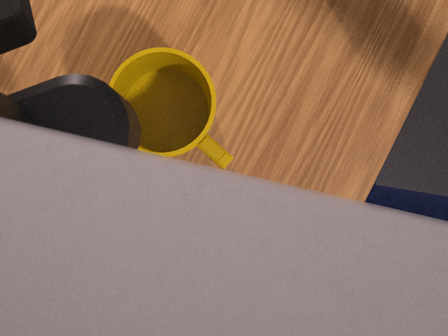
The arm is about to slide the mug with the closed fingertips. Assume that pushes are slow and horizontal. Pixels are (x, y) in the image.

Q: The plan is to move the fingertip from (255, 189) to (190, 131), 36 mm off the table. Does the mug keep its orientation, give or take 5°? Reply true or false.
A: true
